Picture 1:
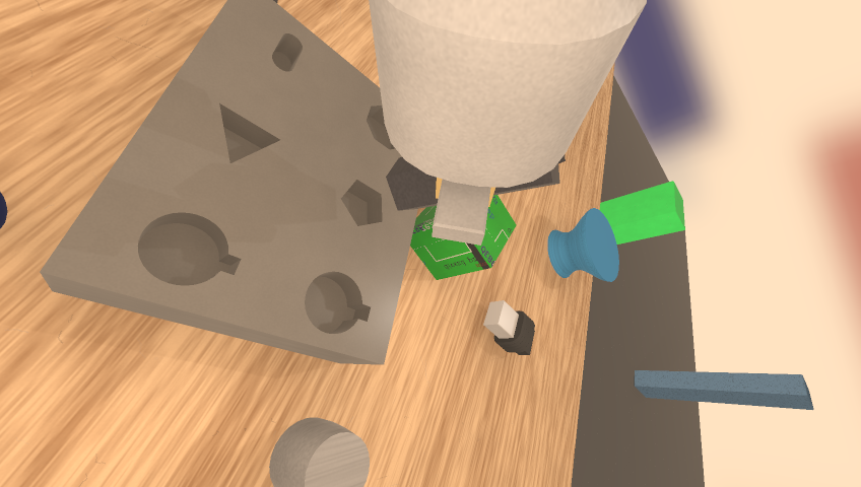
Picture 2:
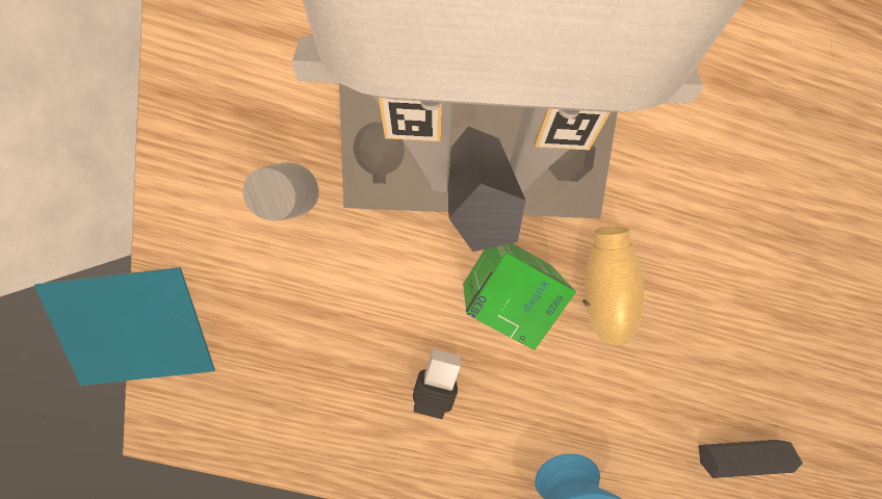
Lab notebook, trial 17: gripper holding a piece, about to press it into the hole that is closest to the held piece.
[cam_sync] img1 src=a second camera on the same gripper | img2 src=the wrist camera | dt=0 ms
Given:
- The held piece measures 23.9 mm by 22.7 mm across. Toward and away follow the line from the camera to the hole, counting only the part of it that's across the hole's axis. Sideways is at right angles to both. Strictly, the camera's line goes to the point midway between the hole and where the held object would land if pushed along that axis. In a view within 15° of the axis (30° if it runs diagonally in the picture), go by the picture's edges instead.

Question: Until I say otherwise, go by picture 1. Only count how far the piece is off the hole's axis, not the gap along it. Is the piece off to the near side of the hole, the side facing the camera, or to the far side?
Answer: near
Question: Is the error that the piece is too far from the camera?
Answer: No
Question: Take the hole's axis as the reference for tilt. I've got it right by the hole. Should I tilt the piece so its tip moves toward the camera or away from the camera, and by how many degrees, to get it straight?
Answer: Tip away from the camera, 12°
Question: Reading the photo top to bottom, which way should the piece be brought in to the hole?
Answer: Toward the top
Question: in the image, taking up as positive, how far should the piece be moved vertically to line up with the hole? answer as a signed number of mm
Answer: +1.8 mm
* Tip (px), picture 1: [403, 186]
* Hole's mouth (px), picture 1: [364, 203]
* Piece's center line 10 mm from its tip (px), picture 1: [422, 182]
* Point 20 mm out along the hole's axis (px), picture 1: [387, 190]
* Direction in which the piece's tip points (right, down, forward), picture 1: [-0.87, 0.09, 0.48]
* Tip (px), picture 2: [474, 153]
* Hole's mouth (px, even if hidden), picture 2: [475, 153]
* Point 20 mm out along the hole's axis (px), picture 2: [478, 153]
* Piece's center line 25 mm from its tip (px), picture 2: [479, 174]
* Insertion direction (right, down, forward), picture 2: [0.00, -0.28, 0.96]
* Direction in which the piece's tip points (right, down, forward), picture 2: [-0.01, -0.56, 0.83]
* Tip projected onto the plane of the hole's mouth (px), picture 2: [470, 153]
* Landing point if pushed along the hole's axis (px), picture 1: [363, 208]
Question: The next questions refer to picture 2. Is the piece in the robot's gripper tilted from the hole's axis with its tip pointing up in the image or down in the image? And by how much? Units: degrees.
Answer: 18 deg up
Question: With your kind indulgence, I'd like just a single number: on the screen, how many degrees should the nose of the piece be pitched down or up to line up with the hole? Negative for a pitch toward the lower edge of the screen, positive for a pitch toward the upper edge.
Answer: -18°
